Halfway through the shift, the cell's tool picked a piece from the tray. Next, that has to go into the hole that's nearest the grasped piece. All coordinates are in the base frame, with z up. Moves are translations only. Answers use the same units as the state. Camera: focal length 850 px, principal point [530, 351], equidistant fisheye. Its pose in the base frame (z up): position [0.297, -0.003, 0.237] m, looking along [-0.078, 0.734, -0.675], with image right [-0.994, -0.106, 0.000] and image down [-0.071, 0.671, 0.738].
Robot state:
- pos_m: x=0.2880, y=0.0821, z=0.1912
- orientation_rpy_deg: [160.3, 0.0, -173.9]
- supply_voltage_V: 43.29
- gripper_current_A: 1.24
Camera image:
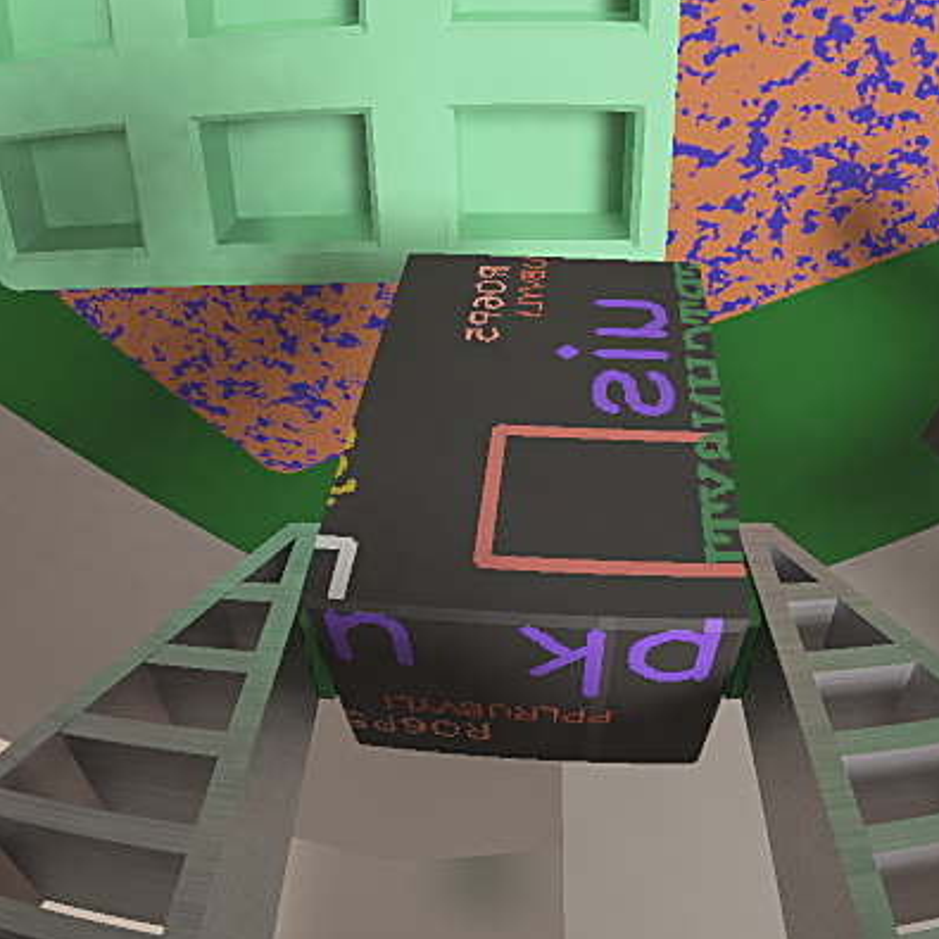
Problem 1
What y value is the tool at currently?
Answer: 0.0821 m
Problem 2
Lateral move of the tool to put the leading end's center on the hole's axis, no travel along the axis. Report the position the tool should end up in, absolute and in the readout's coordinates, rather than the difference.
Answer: x=0.2879, y=0.0820, z=0.1912
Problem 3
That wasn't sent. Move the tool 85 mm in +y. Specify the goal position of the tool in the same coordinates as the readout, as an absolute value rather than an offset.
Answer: x=0.2880, y=0.1671, z=0.1912
